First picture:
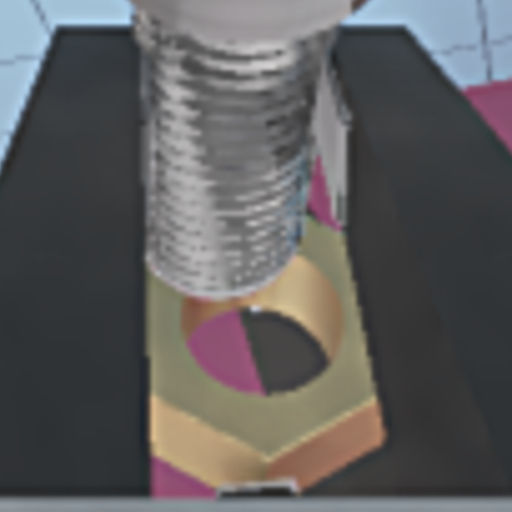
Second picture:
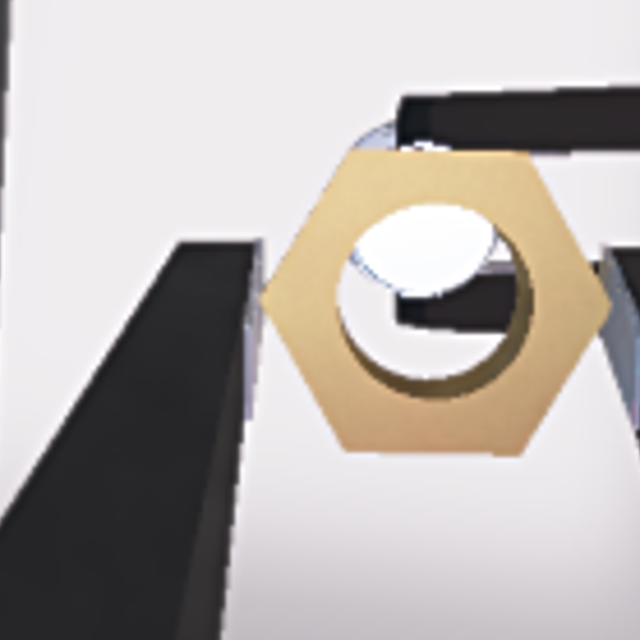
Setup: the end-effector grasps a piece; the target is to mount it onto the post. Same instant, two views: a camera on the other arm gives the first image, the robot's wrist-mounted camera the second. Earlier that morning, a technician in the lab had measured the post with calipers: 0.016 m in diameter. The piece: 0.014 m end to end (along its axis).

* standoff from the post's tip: 20 mm

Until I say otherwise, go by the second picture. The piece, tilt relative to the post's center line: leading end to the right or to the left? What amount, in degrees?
left, 2.0 deg
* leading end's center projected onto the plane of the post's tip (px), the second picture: (424, 273)
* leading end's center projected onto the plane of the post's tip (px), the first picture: (275, 227)
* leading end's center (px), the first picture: (262, 319)
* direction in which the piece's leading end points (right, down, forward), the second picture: [0.01, -0.04, 1.00]
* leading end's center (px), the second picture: (427, 289)
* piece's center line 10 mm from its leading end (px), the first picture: (256, 362)
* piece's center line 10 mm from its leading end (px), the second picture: (433, 299)
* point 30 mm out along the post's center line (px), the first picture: (205, 356)

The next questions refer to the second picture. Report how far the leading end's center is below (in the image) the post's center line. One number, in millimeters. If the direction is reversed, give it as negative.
5
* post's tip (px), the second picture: (422, 222)
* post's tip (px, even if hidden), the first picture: (217, 224)

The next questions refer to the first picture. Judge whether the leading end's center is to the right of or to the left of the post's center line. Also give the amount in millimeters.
right, 5 mm

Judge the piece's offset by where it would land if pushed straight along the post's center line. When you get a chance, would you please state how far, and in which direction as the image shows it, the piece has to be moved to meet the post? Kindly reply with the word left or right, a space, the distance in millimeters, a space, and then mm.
left 5 mm
